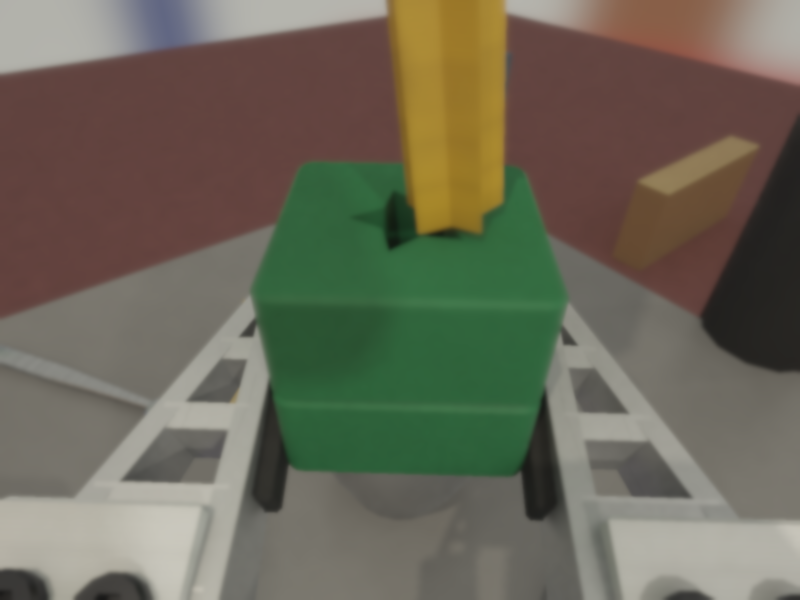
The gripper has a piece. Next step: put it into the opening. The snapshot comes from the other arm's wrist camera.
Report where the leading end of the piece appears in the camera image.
[453, 215]

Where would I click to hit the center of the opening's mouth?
[410, 218]

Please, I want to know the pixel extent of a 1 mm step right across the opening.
10.9

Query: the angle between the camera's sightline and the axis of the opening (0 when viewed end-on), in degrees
59

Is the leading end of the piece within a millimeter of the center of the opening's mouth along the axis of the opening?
Yes

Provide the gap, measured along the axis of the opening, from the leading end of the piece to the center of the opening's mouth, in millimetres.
1

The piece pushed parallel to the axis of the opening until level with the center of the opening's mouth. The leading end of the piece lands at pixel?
[453, 220]

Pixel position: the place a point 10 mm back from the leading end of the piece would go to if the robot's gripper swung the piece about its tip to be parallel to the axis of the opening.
[462, 103]

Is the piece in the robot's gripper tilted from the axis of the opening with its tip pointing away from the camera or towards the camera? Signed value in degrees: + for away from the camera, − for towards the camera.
+1

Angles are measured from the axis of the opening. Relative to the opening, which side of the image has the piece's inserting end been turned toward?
Right

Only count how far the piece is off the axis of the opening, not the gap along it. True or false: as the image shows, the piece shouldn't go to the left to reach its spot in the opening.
False

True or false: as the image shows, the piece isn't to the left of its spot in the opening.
True

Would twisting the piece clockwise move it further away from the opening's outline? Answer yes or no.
Yes

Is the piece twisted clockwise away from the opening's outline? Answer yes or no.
Yes
